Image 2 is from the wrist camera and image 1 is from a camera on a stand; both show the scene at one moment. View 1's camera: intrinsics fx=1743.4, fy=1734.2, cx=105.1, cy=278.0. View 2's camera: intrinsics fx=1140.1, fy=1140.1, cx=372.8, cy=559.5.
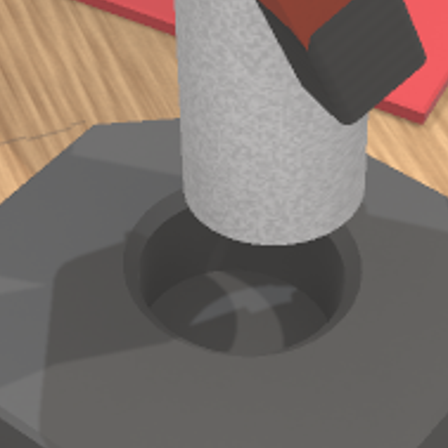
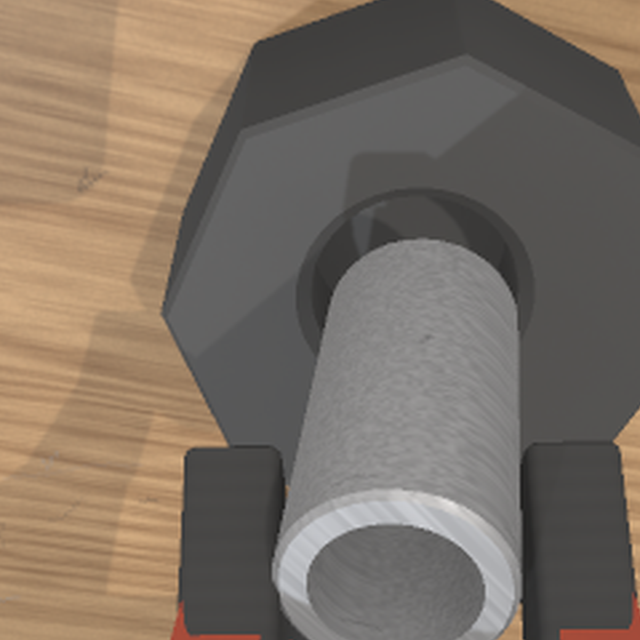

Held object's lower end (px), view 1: (273, 184)
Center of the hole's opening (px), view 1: (242, 263)
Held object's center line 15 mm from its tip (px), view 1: (273, 92)
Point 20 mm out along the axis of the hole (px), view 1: (249, 159)
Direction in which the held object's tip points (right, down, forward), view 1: [0.07, 0.72, 0.69]
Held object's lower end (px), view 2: (422, 326)
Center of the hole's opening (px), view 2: (415, 301)
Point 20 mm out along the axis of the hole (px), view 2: (423, 386)
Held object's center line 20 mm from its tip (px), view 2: (412, 422)
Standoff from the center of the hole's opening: 13.2 mm
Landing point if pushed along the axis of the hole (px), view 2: (417, 273)
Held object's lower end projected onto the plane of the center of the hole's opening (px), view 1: (267, 251)

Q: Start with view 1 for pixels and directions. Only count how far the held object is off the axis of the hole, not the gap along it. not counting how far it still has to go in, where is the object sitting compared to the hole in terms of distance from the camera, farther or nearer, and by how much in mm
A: farther, 2.5 mm

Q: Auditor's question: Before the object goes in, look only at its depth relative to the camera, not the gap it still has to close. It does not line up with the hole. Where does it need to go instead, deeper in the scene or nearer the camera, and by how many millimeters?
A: Nearer the camera, 2.5 mm

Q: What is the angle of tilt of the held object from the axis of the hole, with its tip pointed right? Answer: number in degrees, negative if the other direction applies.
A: 4

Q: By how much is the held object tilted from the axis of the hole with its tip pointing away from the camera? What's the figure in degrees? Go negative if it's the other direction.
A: -5
